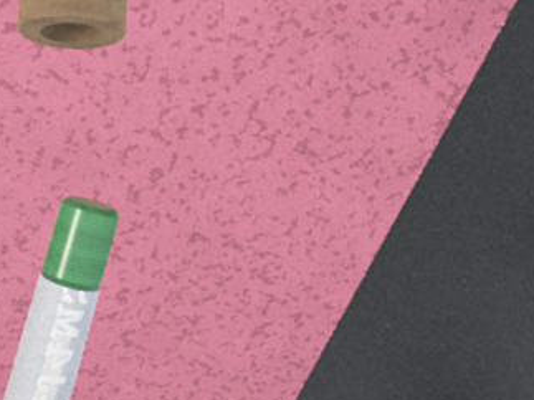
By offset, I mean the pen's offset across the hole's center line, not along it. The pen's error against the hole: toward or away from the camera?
Away
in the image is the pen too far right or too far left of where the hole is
too far right
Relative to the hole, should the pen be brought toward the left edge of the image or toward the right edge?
It should be brought toward the left edge.
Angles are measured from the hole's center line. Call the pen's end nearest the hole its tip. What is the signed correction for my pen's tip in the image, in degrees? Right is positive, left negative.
-13.6°
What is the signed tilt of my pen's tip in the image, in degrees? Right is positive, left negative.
13.6°
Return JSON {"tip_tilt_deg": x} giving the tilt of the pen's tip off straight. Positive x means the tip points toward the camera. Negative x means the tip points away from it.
{"tip_tilt_deg": 11.5}
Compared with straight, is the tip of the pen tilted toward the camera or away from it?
The tip is tilted 11.5° toward the camera.
